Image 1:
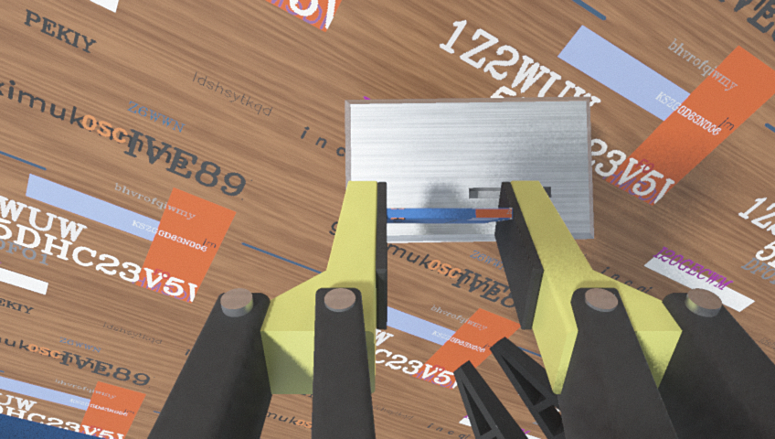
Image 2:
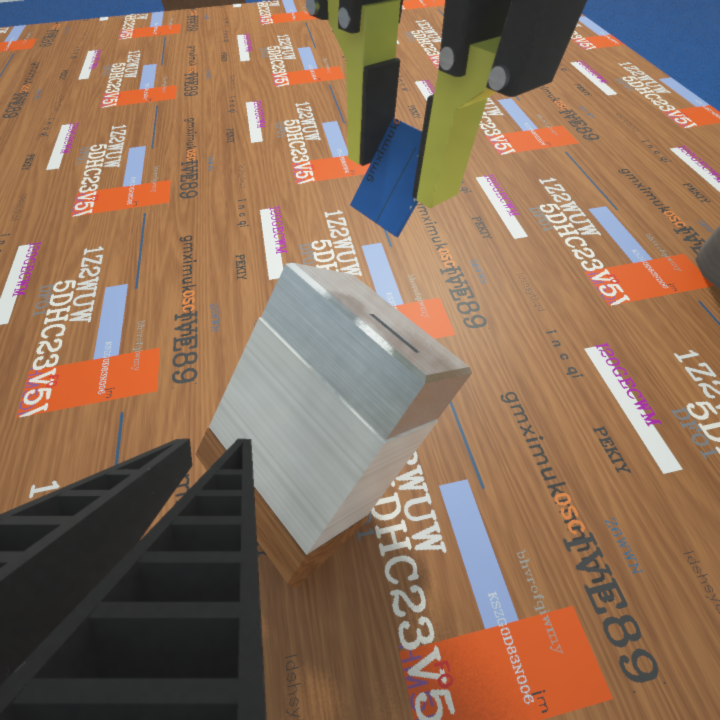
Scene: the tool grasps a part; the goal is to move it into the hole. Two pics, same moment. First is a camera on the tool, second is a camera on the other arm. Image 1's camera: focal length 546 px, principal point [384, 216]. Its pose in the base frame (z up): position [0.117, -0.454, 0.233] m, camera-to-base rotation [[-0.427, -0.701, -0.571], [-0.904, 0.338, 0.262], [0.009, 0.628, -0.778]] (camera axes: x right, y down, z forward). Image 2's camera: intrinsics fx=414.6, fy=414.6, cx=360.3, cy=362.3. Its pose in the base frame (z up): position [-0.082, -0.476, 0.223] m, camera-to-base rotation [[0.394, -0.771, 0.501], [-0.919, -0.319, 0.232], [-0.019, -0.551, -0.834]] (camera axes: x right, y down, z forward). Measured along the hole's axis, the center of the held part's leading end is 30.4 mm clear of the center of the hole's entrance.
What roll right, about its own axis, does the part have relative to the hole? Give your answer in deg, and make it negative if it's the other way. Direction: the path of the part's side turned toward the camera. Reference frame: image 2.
-1
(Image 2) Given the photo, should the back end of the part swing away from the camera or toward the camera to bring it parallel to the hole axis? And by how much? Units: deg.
0 degrees
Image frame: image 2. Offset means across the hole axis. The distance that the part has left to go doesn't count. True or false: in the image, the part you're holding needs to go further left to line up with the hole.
False
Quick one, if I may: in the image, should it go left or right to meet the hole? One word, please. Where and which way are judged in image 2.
right
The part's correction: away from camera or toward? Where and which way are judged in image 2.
Toward the camera.
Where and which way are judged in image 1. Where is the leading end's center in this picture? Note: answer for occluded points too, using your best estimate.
[434, 219]
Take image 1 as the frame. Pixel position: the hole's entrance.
[509, 192]
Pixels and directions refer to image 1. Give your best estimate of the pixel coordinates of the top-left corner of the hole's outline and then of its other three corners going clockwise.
[468, 187], [551, 186], [551, 197], [468, 198]
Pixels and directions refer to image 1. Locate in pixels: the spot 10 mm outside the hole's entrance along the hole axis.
[517, 189]
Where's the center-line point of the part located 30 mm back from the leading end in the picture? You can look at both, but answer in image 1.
[448, 213]
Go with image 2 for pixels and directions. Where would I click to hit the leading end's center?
[373, 221]
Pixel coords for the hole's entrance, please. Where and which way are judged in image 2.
[393, 332]
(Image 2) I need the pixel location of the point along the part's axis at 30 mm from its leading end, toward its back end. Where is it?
[417, 137]
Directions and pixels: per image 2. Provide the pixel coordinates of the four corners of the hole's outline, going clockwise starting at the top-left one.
[368, 313], [373, 313], [420, 352], [415, 352]
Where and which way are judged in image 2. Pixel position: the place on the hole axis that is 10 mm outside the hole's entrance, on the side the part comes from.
[407, 310]
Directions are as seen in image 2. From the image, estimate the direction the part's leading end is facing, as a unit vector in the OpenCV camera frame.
[-0.48, 0.79, 0.39]
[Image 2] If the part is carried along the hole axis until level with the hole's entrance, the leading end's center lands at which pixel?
[334, 293]
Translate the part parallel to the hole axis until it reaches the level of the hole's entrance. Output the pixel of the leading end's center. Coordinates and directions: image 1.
[425, 223]
